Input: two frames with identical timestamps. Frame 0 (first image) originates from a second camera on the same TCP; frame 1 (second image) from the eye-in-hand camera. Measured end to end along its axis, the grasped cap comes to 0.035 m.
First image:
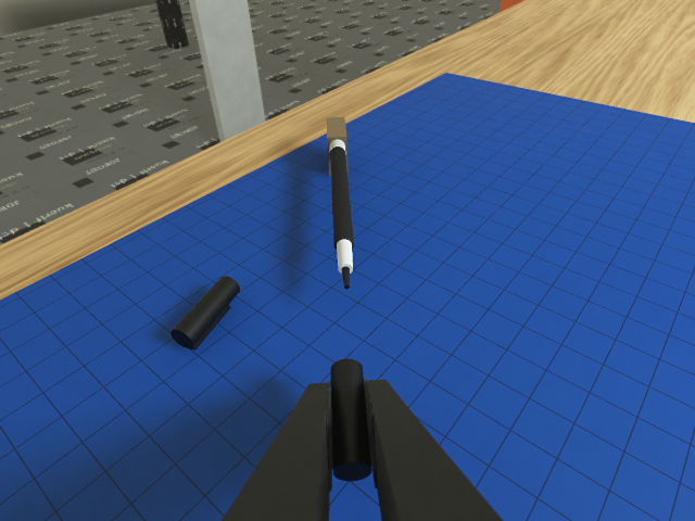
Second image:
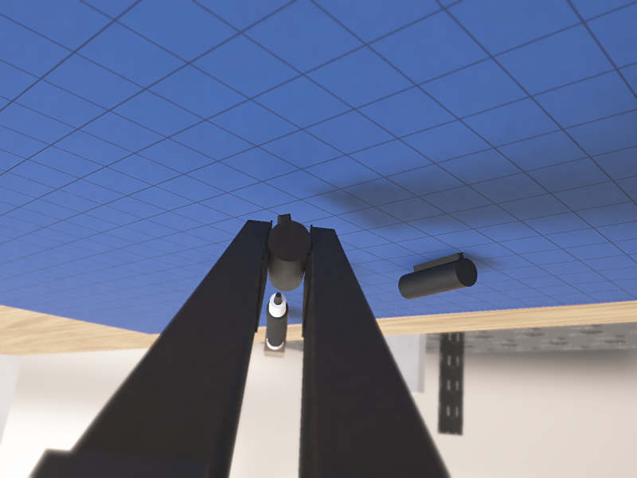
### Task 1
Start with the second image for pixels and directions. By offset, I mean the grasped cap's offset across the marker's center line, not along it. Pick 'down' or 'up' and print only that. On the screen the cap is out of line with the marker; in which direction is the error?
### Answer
down
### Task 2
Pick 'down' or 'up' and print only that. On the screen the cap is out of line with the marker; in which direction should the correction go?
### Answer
up
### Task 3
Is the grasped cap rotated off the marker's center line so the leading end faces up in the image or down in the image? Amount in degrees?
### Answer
0°
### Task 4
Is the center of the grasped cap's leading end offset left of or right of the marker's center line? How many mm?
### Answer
1.7 mm right
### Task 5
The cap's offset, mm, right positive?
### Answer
1.7 mm
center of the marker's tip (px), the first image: (346, 287)
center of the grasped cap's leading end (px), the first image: (346, 368)
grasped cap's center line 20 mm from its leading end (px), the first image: (349, 423)
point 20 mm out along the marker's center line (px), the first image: (349, 323)
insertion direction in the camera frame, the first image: [-0.05, -0.63, 0.77]
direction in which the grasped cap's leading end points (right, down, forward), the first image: [-0.05, -0.63, 0.77]
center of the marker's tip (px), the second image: (278, 294)
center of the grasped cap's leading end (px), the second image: (285, 274)
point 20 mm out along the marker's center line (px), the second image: (279, 282)
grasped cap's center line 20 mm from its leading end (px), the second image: (287, 256)
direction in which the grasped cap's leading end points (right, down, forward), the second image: [-0.08, 0.30, 0.95]
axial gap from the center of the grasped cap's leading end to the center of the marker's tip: 41.9 mm
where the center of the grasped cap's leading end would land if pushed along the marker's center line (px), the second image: (283, 301)
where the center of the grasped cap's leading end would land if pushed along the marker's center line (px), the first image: (341, 283)
